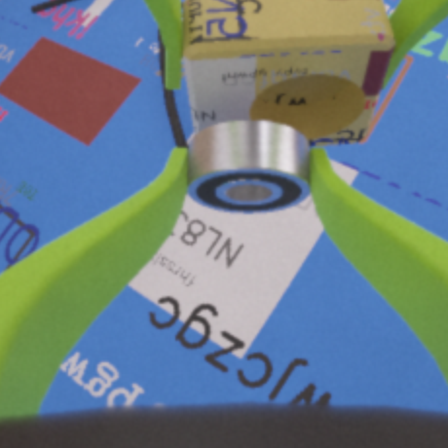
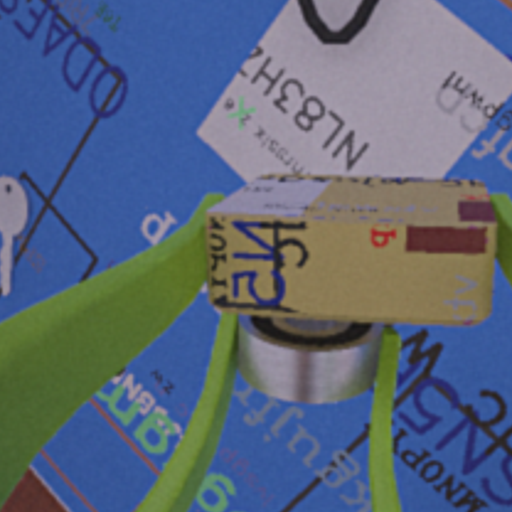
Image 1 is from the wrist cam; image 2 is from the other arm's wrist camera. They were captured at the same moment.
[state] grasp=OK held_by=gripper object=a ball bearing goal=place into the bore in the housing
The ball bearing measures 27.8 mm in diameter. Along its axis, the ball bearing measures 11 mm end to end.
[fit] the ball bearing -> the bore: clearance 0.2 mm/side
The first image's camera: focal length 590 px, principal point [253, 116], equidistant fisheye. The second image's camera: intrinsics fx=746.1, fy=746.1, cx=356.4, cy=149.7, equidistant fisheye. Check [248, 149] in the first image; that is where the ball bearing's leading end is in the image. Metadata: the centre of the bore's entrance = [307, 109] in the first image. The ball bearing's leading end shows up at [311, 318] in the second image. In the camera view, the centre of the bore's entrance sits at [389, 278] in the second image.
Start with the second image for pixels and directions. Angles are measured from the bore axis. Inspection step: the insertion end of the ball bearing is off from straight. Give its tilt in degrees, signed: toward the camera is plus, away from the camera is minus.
4°
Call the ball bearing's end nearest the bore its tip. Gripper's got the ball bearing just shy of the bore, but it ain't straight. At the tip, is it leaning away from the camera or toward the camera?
Toward
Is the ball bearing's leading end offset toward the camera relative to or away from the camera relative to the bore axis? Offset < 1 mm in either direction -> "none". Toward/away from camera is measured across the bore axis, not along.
away
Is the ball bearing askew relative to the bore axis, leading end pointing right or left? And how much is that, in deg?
right, 4°
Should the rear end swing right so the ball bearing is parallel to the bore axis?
yes
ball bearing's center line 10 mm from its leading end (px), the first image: [248, 189]
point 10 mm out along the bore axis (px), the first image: [313, 145]
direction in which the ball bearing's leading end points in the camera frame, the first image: [0.00, -0.87, 0.49]
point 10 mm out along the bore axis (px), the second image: [387, 328]
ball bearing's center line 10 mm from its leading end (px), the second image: [308, 364]
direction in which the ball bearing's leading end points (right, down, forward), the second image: [0.08, -0.98, -0.20]
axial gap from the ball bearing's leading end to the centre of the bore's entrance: 9.2 mm
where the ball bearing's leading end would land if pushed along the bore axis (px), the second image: [311, 273]
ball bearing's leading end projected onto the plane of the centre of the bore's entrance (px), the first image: [246, 116]
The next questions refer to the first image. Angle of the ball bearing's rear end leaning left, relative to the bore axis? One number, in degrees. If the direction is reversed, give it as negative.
4
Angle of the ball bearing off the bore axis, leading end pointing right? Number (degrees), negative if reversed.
4
